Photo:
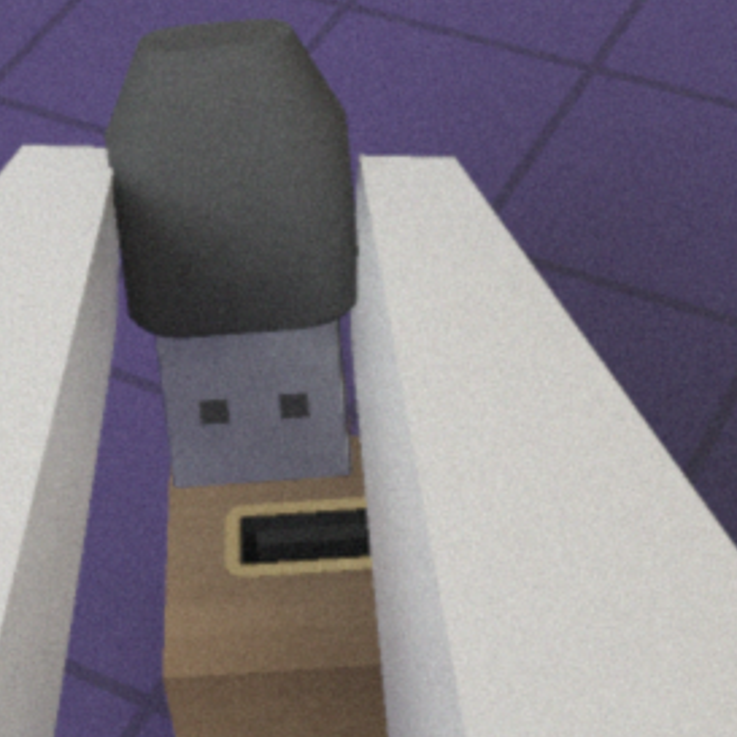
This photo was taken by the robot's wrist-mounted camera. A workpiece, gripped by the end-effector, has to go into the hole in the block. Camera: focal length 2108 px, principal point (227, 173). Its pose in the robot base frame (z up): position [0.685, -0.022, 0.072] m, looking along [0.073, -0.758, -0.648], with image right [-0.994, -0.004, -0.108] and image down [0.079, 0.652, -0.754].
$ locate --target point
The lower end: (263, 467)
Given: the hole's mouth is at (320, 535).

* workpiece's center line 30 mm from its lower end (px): (216, 47)
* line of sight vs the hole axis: 40°
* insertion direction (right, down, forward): [0.11, 0.75, 0.65]
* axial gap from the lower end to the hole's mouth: 14 mm
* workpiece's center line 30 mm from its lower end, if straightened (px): (213, 126)
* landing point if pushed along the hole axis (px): (282, 597)
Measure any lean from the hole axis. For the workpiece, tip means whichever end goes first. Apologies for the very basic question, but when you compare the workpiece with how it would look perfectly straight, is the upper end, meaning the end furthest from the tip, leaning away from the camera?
Yes
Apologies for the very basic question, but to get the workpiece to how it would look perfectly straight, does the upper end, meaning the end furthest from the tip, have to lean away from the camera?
No
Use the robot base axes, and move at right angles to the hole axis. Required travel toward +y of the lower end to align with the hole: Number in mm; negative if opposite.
-5
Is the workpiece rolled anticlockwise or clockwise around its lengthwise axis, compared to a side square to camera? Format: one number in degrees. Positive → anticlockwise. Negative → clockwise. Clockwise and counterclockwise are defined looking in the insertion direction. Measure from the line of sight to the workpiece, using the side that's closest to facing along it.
-5
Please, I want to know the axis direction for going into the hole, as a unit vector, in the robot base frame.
[0.00, 0.00, -1.00]
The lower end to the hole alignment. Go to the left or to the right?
right
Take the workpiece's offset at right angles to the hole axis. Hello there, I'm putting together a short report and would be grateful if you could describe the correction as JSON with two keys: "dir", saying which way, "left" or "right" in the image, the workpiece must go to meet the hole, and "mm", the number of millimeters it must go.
{"dir": "right", "mm": 3}
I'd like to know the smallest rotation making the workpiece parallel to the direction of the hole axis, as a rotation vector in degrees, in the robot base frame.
[-19, 0, 0]
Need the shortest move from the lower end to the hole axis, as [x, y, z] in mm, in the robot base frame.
[-2.9, -5.5, 0.0]
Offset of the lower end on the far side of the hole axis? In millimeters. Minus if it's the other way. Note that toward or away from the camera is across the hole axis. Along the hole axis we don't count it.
-5
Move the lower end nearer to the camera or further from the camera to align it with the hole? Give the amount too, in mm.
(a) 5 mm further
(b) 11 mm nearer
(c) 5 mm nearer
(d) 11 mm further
a
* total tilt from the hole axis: 19°
